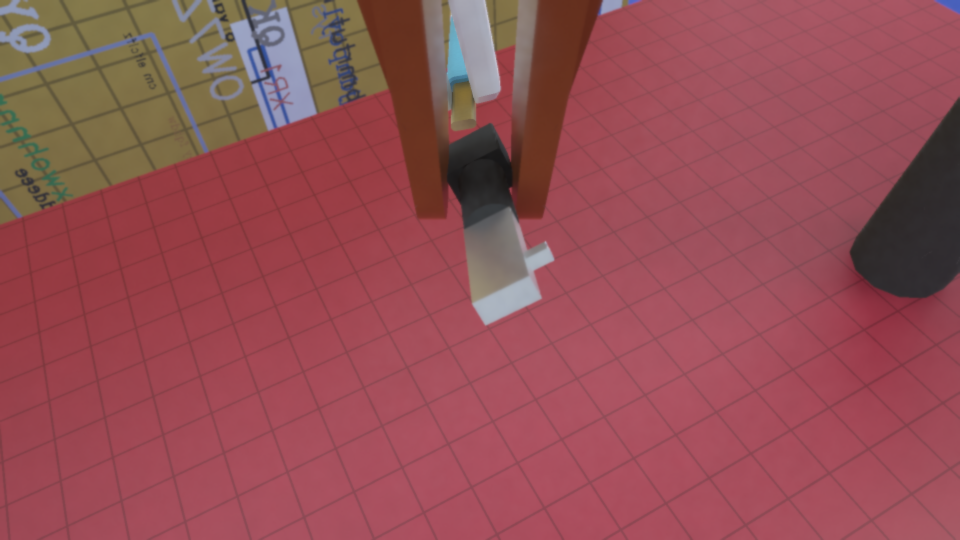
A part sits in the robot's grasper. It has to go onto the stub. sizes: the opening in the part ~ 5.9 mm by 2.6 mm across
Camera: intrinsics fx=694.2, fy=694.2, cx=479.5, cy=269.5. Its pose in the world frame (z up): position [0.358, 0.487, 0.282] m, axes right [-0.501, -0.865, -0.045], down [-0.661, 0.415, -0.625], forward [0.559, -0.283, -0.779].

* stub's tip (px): (463, 124)
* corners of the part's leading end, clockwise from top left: (441, 147), (491, 121), (508, 154), (460, 179)
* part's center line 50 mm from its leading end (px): (500, 267)
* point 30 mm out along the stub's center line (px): (463, 194)
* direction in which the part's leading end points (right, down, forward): [-0.07, -0.46, 0.89]
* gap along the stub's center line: 12.5 mm
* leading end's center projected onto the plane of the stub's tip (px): (474, 125)
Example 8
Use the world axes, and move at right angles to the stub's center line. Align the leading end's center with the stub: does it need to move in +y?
yes
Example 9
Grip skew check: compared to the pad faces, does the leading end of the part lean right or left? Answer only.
left
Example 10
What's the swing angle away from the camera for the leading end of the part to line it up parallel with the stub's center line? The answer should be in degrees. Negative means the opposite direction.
-8
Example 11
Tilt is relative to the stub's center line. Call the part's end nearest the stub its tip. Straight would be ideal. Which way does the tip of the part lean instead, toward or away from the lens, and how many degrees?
Away from the lens, 8°
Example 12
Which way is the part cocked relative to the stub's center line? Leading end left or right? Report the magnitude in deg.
left, 3 degrees
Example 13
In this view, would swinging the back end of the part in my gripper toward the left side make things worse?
No
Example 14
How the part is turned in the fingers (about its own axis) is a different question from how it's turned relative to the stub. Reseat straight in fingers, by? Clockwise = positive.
+27°
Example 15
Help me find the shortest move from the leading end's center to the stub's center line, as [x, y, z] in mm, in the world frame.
[1.2, 2.0, 0.2]
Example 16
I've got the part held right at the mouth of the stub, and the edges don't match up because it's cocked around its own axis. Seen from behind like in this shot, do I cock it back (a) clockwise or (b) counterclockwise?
a
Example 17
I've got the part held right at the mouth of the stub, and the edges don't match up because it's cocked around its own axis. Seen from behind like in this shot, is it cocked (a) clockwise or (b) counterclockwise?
b
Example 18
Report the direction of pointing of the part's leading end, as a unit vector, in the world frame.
[0.83, -0.38, -0.40]
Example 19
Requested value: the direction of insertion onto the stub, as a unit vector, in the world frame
[0.85, -0.46, -0.28]
